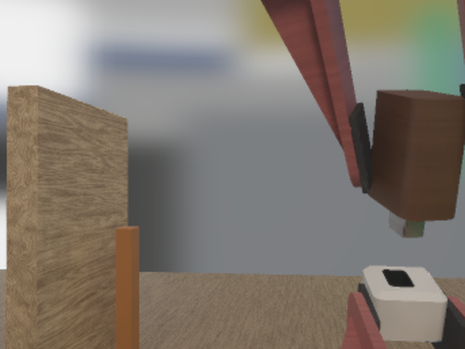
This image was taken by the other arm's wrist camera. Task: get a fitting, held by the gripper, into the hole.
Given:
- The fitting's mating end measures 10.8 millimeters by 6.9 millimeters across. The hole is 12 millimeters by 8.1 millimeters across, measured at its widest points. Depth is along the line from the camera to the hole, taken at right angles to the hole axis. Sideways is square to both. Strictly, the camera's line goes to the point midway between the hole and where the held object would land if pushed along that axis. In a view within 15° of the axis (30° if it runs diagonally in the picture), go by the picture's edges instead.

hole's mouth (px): (397, 278)
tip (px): (405, 231)
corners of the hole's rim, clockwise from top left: (380, 269), (405, 270), (416, 287), (389, 286)
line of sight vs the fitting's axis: 69°
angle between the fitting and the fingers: 14°
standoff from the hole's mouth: 17.1 mm
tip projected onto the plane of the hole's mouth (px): (399, 281)
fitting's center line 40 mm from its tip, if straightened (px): (419, 102)

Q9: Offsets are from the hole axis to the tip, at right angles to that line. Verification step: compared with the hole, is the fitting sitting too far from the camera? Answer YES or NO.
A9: NO

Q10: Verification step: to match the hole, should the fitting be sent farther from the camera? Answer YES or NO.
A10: YES

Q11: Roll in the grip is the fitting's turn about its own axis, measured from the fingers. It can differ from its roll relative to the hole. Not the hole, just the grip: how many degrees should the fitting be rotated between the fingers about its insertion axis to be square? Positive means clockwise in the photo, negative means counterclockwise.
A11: 31°

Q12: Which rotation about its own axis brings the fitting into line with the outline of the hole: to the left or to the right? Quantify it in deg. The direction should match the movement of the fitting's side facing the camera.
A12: left, 13°

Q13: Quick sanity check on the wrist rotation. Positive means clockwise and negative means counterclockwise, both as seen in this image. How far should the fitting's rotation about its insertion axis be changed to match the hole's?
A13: 13°

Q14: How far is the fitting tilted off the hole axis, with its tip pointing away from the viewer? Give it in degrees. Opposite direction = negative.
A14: 0
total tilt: 0°
